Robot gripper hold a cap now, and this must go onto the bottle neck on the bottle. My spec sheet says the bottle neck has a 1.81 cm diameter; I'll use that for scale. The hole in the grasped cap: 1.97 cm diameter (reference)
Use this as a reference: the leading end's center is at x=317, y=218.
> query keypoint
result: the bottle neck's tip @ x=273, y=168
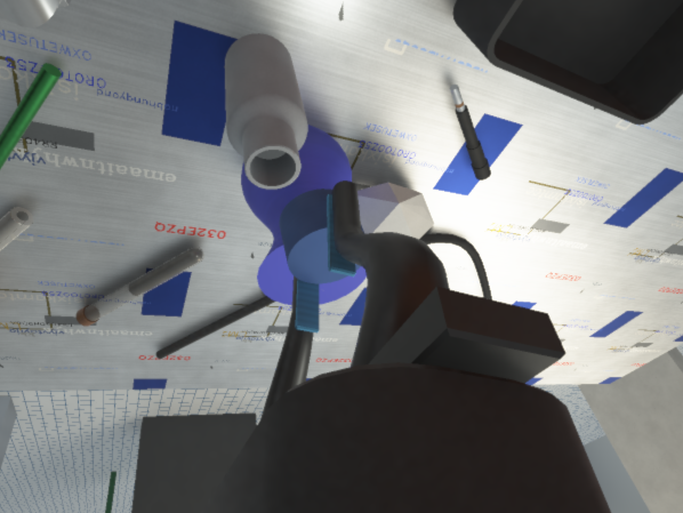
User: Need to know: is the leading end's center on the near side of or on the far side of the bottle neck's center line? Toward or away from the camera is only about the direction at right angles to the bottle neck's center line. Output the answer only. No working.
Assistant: Far side
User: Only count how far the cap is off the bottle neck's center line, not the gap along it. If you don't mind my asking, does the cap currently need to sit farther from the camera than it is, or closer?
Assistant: closer
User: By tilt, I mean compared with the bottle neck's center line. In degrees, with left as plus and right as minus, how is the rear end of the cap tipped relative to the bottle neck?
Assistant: -3°
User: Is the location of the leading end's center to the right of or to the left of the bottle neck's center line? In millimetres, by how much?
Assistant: Right, 10.7 mm
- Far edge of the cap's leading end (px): x=320, y=244
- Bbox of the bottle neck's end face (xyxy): [244, 145, 300, 189]
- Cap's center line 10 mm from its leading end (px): x=324, y=242
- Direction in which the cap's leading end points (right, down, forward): [-0.23, -0.72, 0.66]
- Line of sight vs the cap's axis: 45°
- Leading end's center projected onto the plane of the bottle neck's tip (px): x=307, y=172
